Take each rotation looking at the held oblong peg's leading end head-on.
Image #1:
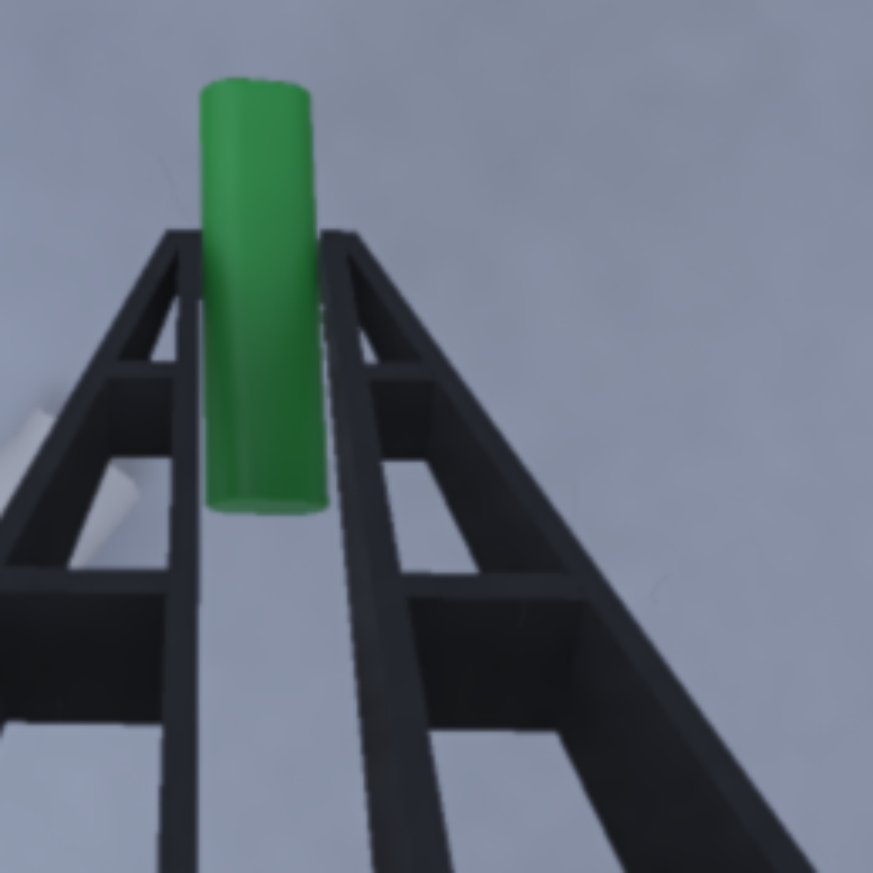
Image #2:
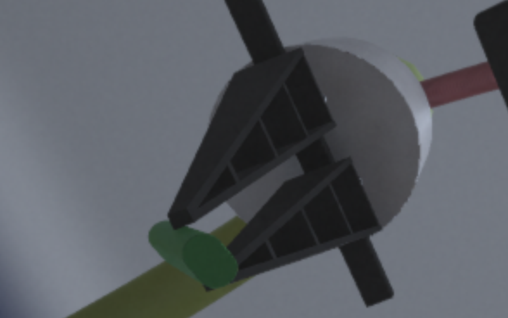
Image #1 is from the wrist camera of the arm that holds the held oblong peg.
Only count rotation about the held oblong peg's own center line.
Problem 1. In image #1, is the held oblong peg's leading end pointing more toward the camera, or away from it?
Away

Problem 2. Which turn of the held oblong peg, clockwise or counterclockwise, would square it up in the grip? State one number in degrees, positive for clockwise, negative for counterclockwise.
12.8

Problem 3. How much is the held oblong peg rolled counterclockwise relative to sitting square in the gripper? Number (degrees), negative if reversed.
12.8

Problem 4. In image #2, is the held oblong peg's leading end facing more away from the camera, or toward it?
Toward
